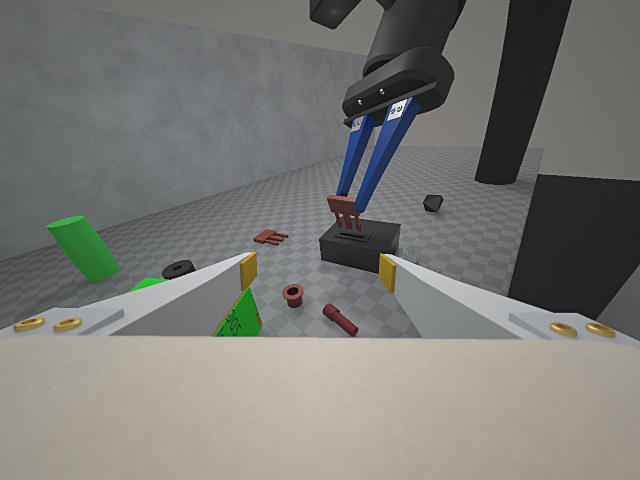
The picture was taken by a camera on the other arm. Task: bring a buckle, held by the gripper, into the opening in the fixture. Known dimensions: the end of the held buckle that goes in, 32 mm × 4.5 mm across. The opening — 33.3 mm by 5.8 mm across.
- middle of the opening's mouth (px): [352, 235]
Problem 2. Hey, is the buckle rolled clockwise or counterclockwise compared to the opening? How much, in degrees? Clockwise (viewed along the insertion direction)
4° clockwise
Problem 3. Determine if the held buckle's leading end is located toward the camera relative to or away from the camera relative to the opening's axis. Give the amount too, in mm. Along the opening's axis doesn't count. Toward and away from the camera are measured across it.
Unclear from this view: somewhere between 13.0 mm toward and 2.0 mm toward. A closer look or another angle would help.
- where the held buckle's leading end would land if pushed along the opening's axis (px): [350, 236]
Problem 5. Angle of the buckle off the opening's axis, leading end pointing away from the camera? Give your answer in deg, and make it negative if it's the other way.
+21
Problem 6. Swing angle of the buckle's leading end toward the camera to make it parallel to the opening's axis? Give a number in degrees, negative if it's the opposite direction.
+21
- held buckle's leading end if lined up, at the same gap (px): [351, 226]
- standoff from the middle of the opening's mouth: 12.3 mm
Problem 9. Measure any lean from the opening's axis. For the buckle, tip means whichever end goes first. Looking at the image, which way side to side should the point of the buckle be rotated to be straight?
Left
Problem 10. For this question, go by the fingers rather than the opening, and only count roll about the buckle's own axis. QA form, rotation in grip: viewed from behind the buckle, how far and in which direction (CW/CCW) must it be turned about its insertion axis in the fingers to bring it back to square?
22° CW
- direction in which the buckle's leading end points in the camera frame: [0.28, 0.61, 0.74]
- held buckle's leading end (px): [349, 228]
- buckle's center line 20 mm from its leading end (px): [346, 217]
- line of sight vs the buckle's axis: 43°
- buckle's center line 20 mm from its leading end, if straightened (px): [349, 213]
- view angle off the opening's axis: 61°
